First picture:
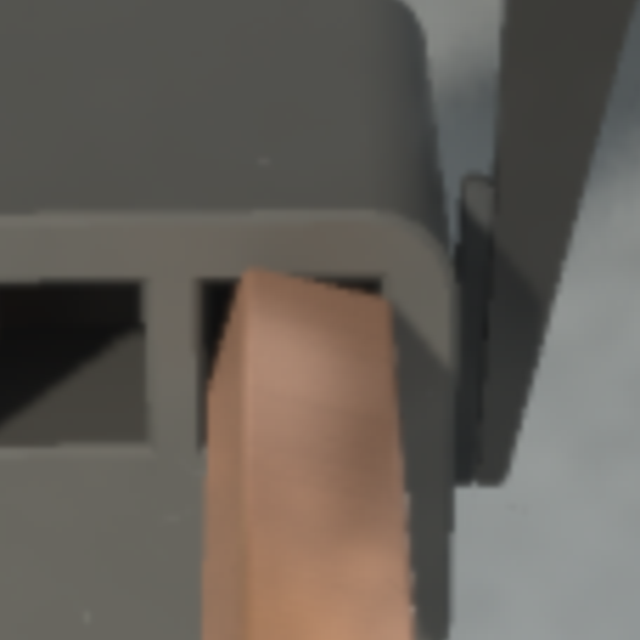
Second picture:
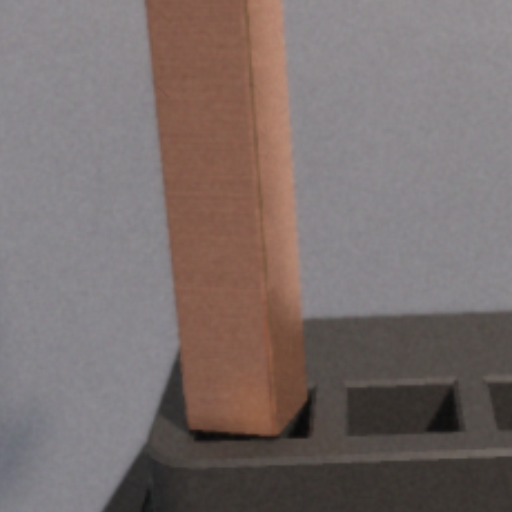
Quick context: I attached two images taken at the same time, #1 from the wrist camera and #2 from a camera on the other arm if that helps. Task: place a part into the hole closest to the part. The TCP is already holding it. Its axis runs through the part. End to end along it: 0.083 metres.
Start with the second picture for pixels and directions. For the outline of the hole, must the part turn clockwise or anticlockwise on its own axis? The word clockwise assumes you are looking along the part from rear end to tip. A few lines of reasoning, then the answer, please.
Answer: Across its tip, its midline runs from (204, 409) to (294, 415)
Matched to the hole, that would run from (200, 414) to (296, 410)
So it's rolled about 16° clockwise
Answer: Anticlockwise
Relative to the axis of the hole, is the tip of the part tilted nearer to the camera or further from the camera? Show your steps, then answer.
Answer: If it were straight, the part would be seen about 63° from end-on
It's seen about 67° from end-on
Its rear end leans 67 - 63 = 4° further from the camera, so its tip points nearer to the camera
Answer: Nearer
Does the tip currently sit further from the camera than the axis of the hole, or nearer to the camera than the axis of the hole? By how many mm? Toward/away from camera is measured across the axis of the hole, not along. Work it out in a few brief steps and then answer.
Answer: The second picture: tip at (248, 412), hole at (254, 410)
The first picture: tip at (299, 350), hole at (292, 366)
Let g be the gap along the axis, d the offset away from the second picture's camera, and s the offset to the right in the second picture
s ≈ -0.6 mm
In the second picture it looks -0.1 mm out along the axis: 0.89 g + 0.46 d = -0.1
In the first picture it looks -1.1 mm out along the axis: 0.42 g + 0.9 d + 0.12 s = -1.1
Solving: g = 0.6 mm, d = -1.4 mm
Answer: 1.4 mm nearer
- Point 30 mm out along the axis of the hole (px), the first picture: (293, 589)
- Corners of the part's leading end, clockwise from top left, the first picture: (245, 265), (394, 301), (352, 432), (206, 398)
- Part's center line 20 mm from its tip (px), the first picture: (302, 510)
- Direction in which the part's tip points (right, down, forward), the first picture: [0.02, -0.55, 0.84]
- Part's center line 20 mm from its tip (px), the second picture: (233, 227)
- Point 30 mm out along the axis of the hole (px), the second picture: (231, 133)
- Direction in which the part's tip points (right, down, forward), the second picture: [0.03, 0.95, 0.32]
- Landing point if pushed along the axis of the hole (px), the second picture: (249, 417)
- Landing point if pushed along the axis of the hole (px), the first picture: (299, 346)
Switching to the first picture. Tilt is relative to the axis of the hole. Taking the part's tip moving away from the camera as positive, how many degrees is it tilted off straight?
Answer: -4°
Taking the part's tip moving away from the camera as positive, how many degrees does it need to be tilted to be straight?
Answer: 4°
